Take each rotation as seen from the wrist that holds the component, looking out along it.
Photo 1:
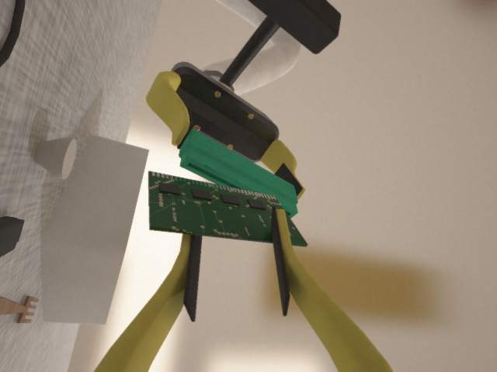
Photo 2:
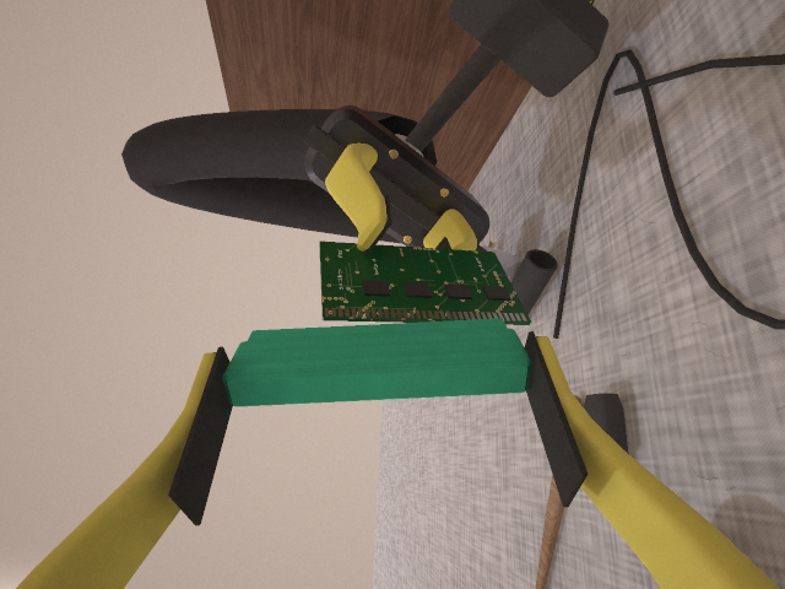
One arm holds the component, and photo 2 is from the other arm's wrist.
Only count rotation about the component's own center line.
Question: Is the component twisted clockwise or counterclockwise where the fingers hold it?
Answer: clockwise
